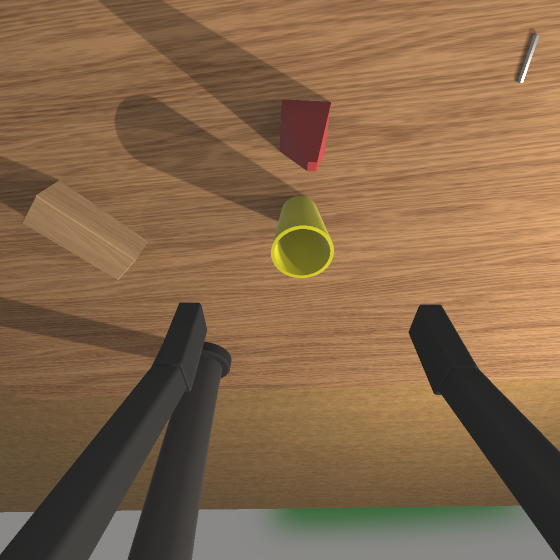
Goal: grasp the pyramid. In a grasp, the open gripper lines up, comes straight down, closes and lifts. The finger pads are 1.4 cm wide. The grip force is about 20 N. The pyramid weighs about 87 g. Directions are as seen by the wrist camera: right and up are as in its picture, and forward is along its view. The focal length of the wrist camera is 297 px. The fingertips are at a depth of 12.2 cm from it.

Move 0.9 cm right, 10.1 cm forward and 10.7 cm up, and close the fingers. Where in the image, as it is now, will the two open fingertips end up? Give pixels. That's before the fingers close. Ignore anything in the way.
(251, 157) and (364, 157)

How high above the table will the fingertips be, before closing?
9.4 cm

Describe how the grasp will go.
It's held firmly, and lifts cleanly.
